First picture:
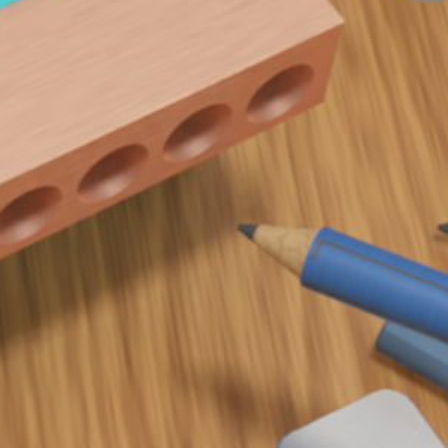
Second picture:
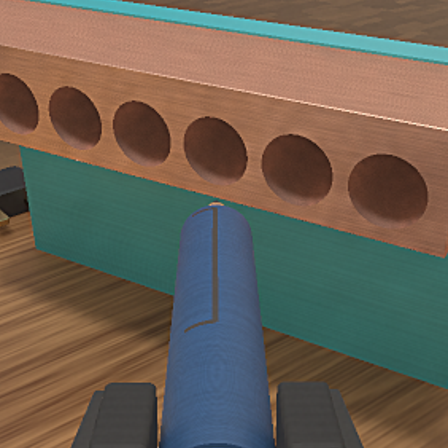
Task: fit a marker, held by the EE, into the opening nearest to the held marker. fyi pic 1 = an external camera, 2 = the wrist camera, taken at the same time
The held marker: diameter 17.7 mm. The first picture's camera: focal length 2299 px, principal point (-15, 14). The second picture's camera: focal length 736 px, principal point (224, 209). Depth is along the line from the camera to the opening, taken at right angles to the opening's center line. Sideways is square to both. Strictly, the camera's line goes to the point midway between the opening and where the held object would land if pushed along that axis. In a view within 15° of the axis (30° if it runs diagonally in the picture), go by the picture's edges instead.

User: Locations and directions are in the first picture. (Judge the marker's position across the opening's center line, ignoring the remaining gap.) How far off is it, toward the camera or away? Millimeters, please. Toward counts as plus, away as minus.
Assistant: +6.5 mm

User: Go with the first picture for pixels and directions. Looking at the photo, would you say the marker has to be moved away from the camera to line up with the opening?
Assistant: Yes

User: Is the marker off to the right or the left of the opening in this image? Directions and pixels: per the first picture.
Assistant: The left

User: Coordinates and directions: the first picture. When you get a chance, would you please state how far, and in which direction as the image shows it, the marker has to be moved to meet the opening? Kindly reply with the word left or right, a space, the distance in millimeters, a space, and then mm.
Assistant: right 7.0 mm

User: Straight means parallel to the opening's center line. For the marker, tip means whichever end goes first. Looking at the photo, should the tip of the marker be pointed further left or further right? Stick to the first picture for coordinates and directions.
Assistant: It should be pointed further right.

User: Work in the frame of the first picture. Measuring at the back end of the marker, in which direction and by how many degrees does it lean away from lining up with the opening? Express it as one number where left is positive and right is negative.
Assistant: -30.0°

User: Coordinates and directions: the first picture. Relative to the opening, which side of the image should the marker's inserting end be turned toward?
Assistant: Right
